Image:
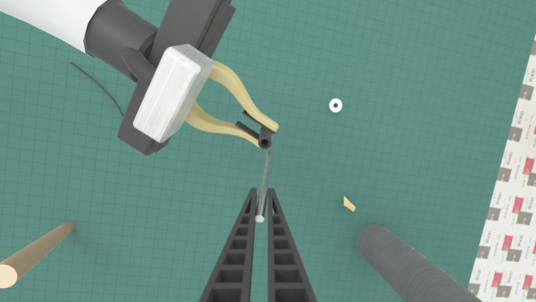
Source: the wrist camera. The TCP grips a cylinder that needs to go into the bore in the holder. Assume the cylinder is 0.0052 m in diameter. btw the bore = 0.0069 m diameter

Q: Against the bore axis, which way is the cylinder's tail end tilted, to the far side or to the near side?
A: Far side
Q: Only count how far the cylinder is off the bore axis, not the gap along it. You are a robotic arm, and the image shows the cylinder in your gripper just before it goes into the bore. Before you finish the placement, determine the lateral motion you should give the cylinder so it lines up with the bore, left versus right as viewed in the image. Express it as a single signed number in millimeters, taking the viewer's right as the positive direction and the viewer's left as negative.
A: -5.2 mm
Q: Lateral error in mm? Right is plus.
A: 5.2 mm
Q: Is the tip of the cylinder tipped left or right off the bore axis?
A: Right
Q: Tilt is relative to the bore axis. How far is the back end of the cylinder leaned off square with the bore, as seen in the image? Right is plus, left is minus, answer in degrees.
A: -3°
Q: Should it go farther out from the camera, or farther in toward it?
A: Farther in toward the camera, 5.3 mm.
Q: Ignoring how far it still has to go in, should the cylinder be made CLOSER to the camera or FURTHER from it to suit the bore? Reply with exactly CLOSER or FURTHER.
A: CLOSER
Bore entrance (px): (264, 143)
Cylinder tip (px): (270, 153)
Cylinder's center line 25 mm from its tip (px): (267, 171)
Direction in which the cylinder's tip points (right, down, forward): [0.10, -0.50, 0.86]
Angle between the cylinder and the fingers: 10°
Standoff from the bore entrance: 4.7 mm
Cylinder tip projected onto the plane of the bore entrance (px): (270, 150)
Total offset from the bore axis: 7.5 mm
